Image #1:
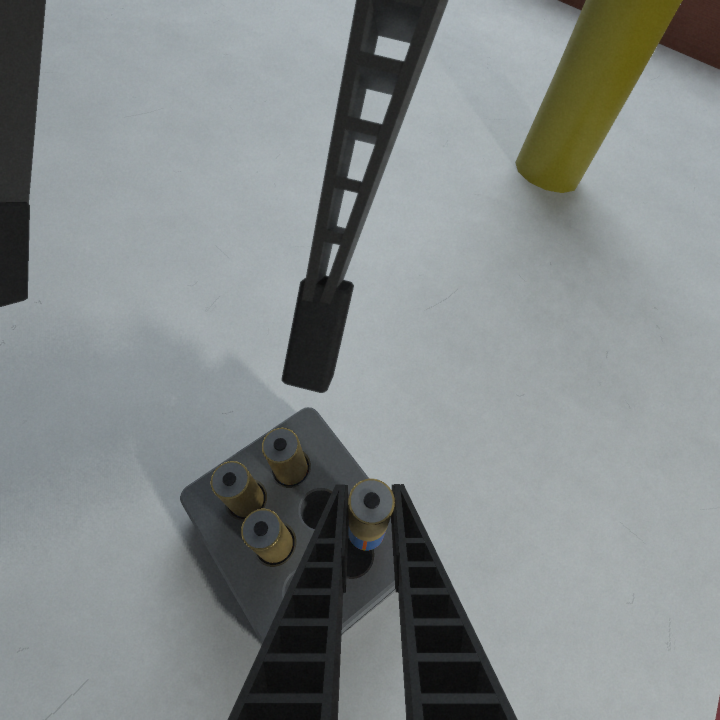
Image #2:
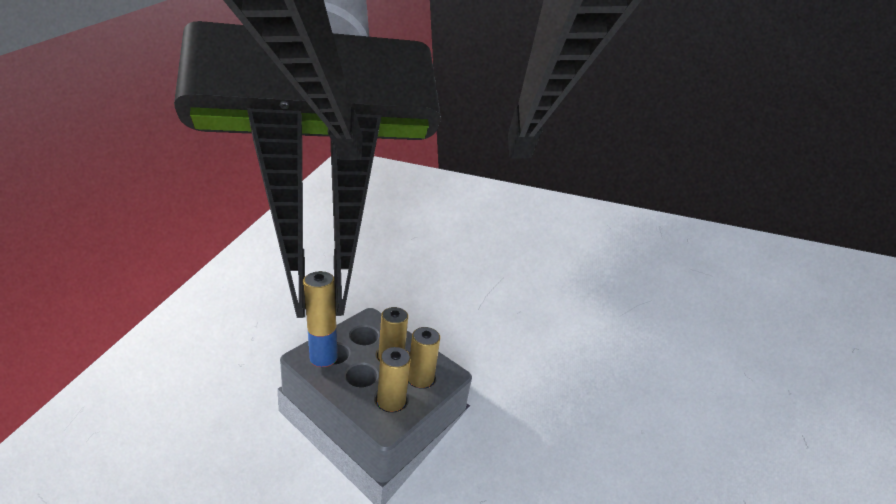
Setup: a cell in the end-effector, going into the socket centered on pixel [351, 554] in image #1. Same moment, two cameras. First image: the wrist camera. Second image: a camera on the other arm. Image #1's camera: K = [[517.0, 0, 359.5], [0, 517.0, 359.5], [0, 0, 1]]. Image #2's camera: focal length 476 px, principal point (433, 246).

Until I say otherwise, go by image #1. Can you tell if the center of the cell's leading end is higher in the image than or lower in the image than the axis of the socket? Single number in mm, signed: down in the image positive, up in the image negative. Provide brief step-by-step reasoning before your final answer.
Leading end at (366, 531), socket at (351, 554)
Gap along the axis ≈ 4.3 mm
Pushed straight in, it lands at (366, 533)
Its miss has a component of 21.0 px up in the image
Scale that way ≈ 2.64 px/mm
Offset = 21.0 / 2.64 = 8.0 mm
Answer: -8.0
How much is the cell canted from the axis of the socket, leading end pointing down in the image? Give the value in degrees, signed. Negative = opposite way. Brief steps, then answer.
Leading end at (366, 531)
50 mm back along its center line: (371, 501)
If it were straight, that would be at (364, 499)
The difference has a component of 1.9 px down in the image
At about 3.27 px/mm, that's 1.9 / 3.27 = 0.6 mm
Its rear end leans asin(0.6 / 50) = 1° that way, so its leading end points up in the image
Answer: -1
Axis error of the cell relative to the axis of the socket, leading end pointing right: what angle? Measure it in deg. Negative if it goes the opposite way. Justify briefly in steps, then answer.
Leading end at (366, 531)
50 mm back along its center line: (371, 501)
If it were straight, that would be at (364, 499)
The difference has a component of 6.8 px right
At about 3.25 px/mm, that's 6.8 / 3.25 = 2.1 mm
Its rear end leans asin(2.1 / 50) = 2° that way, so its leading end points left
Answer: -2
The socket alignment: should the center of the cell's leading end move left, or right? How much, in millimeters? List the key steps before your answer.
Leading end at (366, 531), socket at (351, 554)
Gap along the axis ≈ 4.3 mm
Pushed straight in, it lands at (366, 533)
Its miss has a component of 14.4 px right
Scale that way ≈ 2.53 px/mm
Offset = 14.4 / 2.53 = 5.7 mm
Answer: 5.7 mm left
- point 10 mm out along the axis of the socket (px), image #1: (350, 550)
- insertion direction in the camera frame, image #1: [0.02, 0.49, 0.87]
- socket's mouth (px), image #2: (334, 352)
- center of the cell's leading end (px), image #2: (323, 358)
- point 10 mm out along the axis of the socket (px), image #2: (334, 338)
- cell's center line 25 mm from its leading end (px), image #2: (321, 320)
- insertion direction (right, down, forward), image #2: [-0.11, 0.86, 0.50]
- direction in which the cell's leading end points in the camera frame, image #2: [-0.07, 0.87, 0.50]
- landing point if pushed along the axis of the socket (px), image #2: (323, 364)
